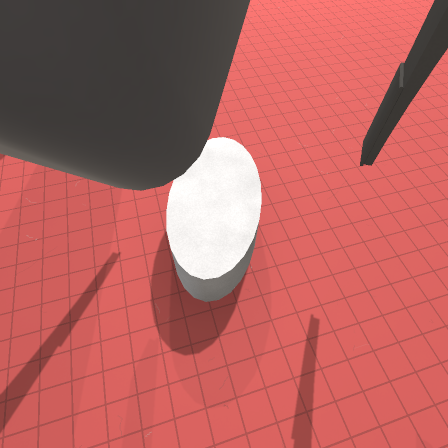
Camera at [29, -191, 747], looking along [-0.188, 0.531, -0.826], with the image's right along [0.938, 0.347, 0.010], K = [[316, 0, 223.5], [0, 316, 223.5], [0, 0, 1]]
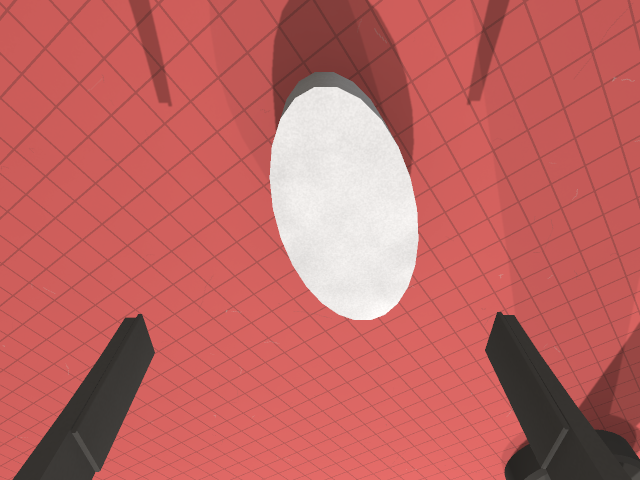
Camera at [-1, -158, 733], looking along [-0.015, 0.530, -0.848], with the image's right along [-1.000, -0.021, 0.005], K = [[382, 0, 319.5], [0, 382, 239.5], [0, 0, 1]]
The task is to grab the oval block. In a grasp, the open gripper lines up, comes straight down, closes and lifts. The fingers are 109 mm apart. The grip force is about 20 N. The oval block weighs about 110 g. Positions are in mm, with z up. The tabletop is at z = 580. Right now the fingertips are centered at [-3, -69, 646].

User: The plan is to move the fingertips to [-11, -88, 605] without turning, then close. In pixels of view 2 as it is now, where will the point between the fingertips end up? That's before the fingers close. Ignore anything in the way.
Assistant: [341, 218]

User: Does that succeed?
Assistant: Yes.
